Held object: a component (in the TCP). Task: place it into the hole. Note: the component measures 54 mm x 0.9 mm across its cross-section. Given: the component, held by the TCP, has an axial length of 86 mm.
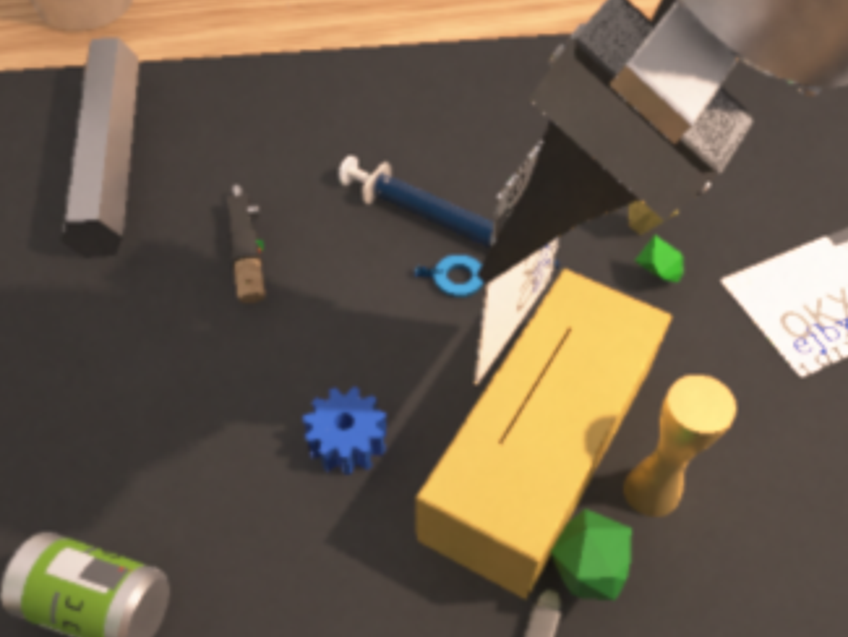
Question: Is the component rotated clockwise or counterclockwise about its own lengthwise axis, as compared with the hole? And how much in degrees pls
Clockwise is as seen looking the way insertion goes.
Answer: Clockwise, 1°

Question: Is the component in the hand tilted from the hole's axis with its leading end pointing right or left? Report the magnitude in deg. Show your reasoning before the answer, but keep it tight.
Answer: Leading end at (513, 329)
30 mm back along its center line: (523, 273)
If it were straight, that would be at (522, 273)
The difference has a component of 1.1 px right
At about 3.11 px/mm, that's 1.1 / 3.11 = 0.4 mm
Its top leans asin(0.4 / 30) = 1° that way, so its leading end points left
So: Left, 1°

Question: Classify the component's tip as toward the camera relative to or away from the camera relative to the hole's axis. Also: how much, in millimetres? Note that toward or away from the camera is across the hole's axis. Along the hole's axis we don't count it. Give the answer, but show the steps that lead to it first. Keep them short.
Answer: Leading end at (513, 329), hole at (536, 383)
Gap along the axis ≈ 0.2 mm
Pushed straight in, it lands at (513, 330)
Its miss has a component of 48.4 px away from the camera
Scale that way ≈ 2.36 px/mm
Offset = 48.4 / 2.36 = 20.5 mm
So: Away, 20.5 mm

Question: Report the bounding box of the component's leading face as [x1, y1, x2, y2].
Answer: [476, 281, 547, 382]

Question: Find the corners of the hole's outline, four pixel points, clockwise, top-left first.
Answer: (567, 328), (571, 330), (502, 442), (499, 440)

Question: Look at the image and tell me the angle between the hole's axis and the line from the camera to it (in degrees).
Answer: 34°

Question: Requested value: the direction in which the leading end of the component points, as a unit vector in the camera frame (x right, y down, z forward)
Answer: [-0.02, 0.47, 0.88]

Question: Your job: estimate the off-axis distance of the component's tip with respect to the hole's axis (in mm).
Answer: 23.5 mm
